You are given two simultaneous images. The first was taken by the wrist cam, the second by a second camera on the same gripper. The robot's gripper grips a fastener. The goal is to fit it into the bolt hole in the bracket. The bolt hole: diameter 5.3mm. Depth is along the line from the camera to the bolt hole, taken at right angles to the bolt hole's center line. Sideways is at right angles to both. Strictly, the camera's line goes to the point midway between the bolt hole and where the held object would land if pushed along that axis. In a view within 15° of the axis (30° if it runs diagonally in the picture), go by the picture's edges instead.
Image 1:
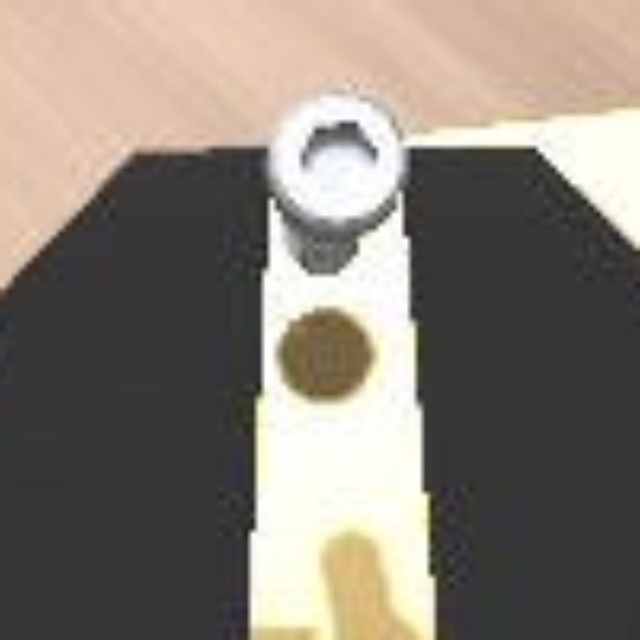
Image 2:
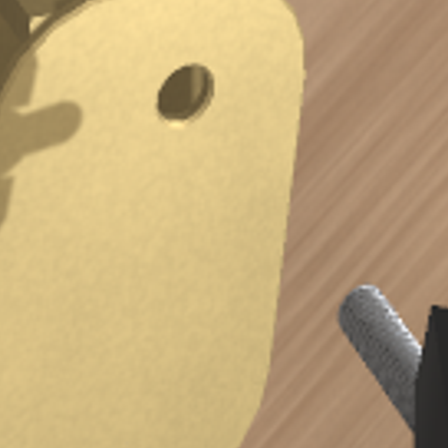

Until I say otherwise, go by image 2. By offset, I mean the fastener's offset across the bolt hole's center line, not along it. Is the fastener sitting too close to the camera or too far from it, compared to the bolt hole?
Too close

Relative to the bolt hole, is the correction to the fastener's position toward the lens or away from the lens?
Away from the lens

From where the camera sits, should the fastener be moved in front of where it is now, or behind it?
behind

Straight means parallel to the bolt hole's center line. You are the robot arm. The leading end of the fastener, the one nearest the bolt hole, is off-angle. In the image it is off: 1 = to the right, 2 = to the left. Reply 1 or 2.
1
